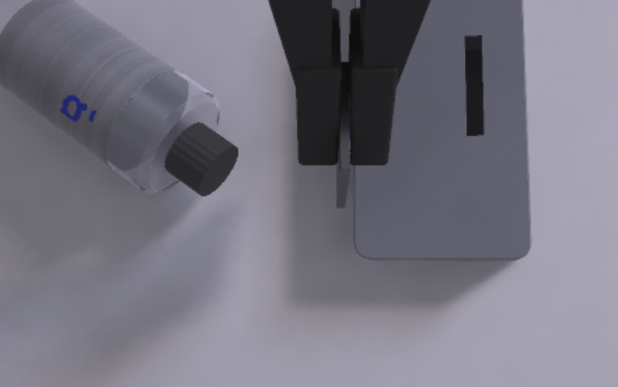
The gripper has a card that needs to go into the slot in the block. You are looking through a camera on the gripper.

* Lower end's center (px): [340, 161]
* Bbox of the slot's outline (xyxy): [464, 35, 484, 135]
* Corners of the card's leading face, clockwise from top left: [335, 115], [344, 115], [345, 208], [336, 208]
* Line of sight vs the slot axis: 14.3°

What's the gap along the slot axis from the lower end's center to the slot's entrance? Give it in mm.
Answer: Hard to tell from nearly end-on: roughly 0 to 16 mm. A look from the side would help.
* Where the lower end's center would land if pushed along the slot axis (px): [347, 167]
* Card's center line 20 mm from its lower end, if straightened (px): [324, 147]

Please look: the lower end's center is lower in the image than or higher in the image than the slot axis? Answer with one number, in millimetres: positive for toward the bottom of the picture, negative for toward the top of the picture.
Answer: 20.3

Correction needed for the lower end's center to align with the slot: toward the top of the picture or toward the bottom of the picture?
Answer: Up

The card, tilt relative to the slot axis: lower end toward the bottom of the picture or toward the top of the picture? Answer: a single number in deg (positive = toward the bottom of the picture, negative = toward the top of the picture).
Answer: 8.8

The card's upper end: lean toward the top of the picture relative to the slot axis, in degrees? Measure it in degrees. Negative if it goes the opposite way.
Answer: 8.8

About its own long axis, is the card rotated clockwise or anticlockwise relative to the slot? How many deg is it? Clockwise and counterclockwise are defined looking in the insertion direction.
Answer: 1.4° anticlockwise

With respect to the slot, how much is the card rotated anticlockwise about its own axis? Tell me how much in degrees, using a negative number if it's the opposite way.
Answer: 1.4

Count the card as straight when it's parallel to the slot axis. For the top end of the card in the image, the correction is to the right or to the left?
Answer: left

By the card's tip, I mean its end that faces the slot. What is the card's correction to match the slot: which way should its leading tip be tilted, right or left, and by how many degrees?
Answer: Right, 11.3 degrees
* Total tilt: 14.4°
